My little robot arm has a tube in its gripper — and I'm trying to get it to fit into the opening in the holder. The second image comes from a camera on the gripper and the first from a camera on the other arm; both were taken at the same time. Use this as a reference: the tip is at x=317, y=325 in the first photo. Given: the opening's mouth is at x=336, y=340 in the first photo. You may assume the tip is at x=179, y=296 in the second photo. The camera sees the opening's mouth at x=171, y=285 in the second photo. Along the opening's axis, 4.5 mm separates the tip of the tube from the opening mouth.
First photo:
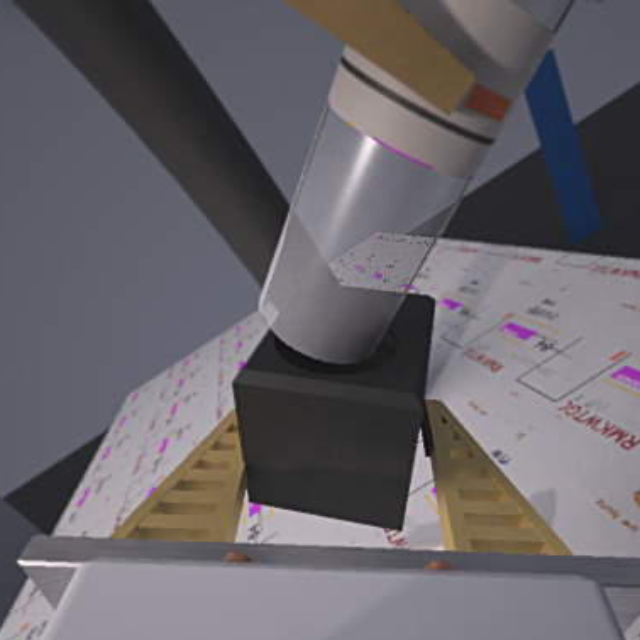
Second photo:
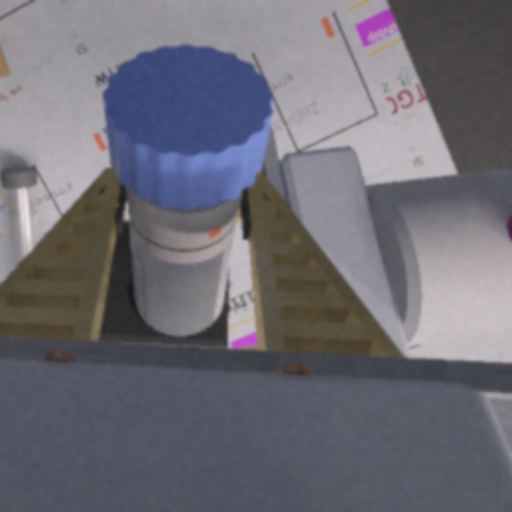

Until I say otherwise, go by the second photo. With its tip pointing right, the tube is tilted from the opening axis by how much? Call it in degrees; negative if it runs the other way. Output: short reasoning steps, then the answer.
Tip at x=179, y=296
50 mm back along its center line: x=183, y=188
If it were straight, that would be at x=180, y=265
The difference has a component of 4.4 px right
At about 4.5 px/mm, that's 4.4 / 4.5 = 1.0 mm
Its tail end leans asin(1.0 / 50) = 1° that way, so its tip points left
Final answer: -1
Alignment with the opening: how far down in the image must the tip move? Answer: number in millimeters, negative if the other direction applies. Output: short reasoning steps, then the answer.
Tip at x=179, y=296, opening at x=171, y=285
Gap along the axis ≈ 4.5 mm
Pushed straight in, it lands at x=179, y=297
Its miss has a component of 12.4 px down in the image
Scale that way ≈ 3.27 px/mm
Offset = 12.4 / 3.27 = 3.8 mm
Final answer: -3.8
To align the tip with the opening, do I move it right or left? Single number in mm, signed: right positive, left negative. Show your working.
Tip at x=179, y=296, opening at x=171, y=285
Gap along the axis ≈ 4.5 mm
Pushed straight in, it lands at x=179, y=297
Its miss has a component of 7.7 px right
Scale that way ≈ 3.23 px/mm
Offset = 7.7 / 3.23 = 2.4 mm
Final answer: -2.4
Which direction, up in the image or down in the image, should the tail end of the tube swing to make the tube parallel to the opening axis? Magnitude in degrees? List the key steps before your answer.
Tip at x=179, y=296
50 mm back along its center line: x=183, y=188
If it were straight, that would be at x=180, y=265
The difference has a component of 81.1 px up in the image
At about 4.38 px/mm, that's 81.1 / 4.38 = 18.5 mm
Its tail end leans asin(18.5 / 50) = 22° that way, so its tip points down in the image
Final answer: Down, 22°
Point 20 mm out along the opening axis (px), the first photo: x=338, y=250
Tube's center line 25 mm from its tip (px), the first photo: x=367, y=215
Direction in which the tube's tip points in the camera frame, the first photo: [-0.38, 0.68, 0.63]
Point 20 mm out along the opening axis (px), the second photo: x=170, y=274
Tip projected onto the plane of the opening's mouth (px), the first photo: x=317, y=343
